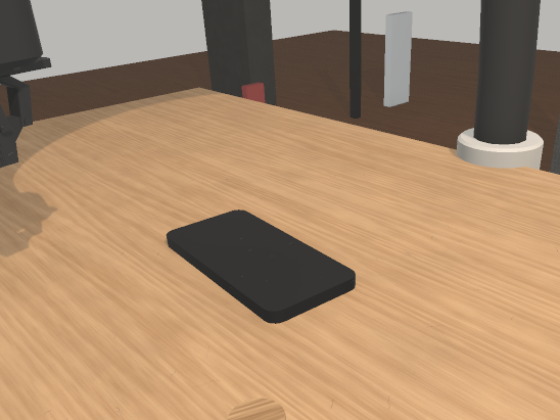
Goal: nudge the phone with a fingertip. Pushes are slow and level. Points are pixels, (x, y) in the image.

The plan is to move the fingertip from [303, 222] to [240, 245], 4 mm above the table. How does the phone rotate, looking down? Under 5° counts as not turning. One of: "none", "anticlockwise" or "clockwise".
anticlockwise
